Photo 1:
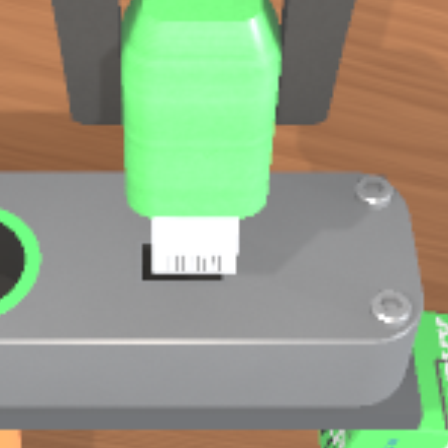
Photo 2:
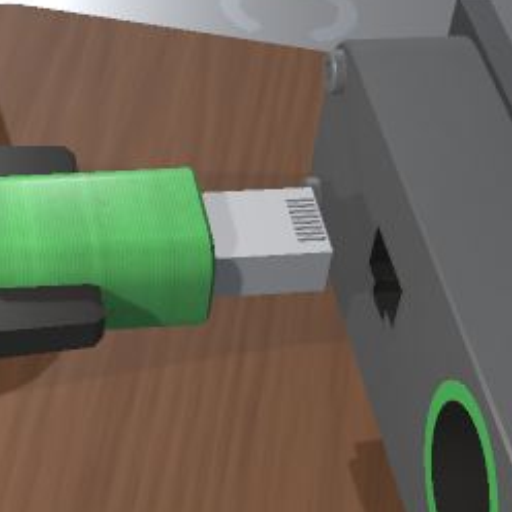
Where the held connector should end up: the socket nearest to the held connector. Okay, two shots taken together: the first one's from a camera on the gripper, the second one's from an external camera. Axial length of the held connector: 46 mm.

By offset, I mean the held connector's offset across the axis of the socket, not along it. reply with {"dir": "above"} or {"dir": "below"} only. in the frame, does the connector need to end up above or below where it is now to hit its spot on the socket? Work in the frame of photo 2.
{"dir": "below"}

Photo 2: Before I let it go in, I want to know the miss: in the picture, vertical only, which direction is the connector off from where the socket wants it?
Up

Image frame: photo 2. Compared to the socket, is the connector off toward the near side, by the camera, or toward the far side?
Toward the near side, 3.2 mm.

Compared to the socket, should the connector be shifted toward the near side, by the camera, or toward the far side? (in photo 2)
Toward the far side, 3.2 mm.

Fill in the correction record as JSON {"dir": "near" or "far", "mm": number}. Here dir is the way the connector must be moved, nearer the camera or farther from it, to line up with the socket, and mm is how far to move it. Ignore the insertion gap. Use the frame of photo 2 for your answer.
{"dir": "far", "mm": 3.2}
